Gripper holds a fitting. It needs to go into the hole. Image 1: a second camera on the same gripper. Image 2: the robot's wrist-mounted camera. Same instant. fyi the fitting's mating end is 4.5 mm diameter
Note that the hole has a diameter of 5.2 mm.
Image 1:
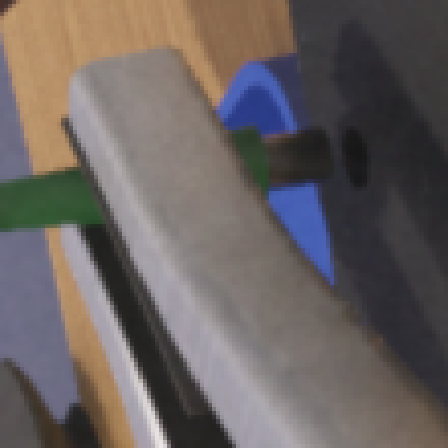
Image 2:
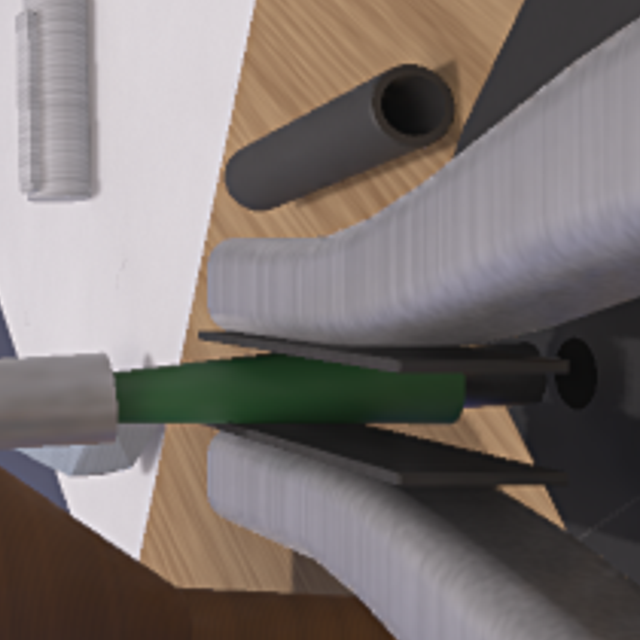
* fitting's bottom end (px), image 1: [325, 154]
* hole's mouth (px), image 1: [355, 158]
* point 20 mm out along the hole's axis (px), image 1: [131, 205]
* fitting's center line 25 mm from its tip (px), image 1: [32, 202]
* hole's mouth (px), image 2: [575, 373]
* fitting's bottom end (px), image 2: [532, 372]
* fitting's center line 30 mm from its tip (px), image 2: [101, 398]
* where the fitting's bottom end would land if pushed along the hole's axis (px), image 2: [565, 373]
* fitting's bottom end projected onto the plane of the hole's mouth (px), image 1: [350, 149]
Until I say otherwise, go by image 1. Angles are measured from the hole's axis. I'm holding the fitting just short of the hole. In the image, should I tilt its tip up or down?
Up
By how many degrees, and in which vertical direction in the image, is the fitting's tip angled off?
2° down
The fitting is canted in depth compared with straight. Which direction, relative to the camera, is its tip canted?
Toward the camera
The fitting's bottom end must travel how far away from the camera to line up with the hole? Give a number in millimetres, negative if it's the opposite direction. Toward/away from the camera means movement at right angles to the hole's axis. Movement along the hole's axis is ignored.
-0.8
